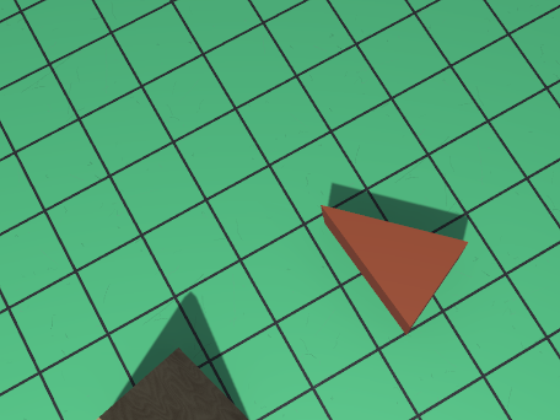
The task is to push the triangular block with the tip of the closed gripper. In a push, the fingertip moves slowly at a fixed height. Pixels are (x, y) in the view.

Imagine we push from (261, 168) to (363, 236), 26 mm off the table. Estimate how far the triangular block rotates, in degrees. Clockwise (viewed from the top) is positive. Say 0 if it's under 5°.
0
